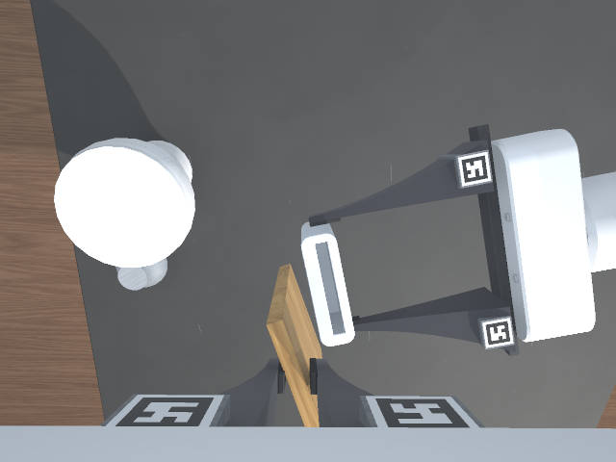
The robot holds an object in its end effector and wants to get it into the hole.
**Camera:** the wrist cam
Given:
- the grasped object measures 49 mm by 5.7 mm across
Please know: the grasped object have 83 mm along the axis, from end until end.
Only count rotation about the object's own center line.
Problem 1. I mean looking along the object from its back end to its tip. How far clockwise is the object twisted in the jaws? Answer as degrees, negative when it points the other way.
-20
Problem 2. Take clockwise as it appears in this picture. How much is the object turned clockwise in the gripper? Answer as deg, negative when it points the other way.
-20
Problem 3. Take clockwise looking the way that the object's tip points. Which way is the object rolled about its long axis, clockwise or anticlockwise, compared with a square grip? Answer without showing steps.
Anticlockwise
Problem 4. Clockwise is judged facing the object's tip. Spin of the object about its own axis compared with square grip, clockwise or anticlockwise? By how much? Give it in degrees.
Clockwise, 20 deg
